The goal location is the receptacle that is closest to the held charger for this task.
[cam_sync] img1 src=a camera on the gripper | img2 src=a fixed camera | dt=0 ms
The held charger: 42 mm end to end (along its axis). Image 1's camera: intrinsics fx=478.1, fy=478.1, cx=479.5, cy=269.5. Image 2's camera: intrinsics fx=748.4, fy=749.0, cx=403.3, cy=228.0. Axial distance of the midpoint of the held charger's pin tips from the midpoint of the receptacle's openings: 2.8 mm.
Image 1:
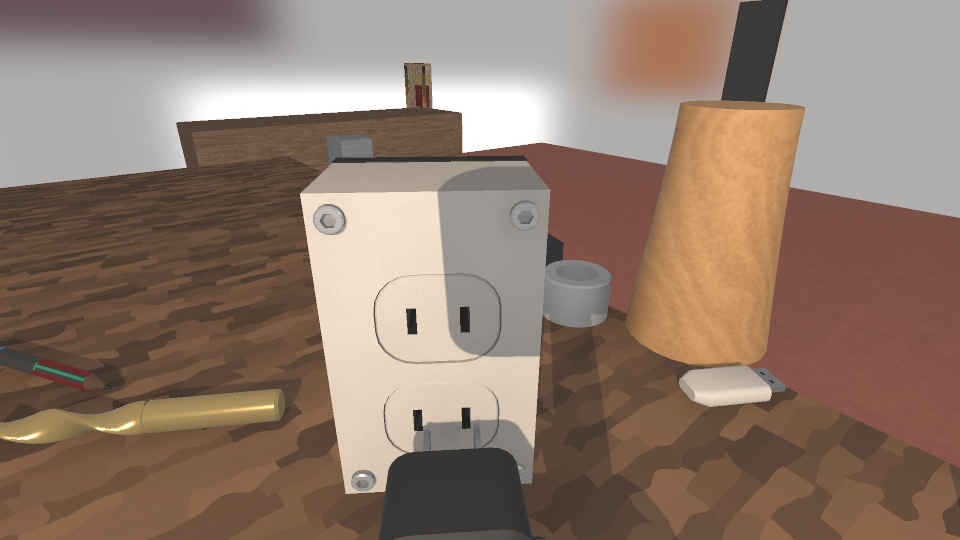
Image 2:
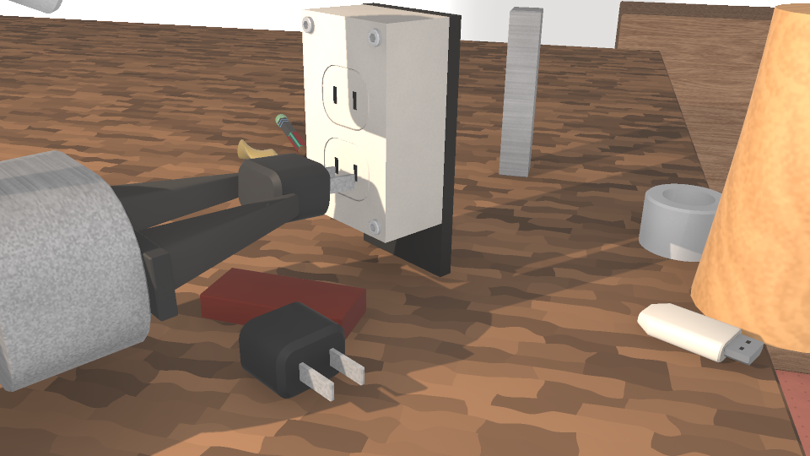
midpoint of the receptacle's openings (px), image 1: [442, 419]
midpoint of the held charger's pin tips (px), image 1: [451, 433]
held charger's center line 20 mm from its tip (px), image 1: [453, 491]
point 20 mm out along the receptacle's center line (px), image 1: [442, 480]
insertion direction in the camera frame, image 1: [-0.07, -0.40, 0.91]
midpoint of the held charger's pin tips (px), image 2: [344, 177]
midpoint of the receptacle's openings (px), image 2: [345, 169]
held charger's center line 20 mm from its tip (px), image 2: [304, 184]
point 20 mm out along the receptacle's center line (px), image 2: [306, 179]
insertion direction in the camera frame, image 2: [0.74, -0.25, 0.62]
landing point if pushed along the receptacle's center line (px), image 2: [349, 176]
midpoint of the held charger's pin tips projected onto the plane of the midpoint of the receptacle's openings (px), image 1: [451, 425]
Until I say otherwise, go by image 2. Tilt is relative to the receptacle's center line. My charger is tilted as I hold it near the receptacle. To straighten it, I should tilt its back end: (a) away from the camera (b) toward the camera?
a
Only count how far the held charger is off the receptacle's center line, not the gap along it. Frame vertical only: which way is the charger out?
Toward the bottom
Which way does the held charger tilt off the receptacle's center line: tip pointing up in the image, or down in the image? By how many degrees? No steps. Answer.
down, 4°
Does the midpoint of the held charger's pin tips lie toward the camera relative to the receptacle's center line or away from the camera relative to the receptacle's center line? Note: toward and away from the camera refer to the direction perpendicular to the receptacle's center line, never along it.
toward
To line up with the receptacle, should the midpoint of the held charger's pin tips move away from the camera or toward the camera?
away
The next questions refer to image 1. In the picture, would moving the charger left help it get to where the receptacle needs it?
Yes
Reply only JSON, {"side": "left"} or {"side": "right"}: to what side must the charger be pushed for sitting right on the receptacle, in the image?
{"side": "left"}
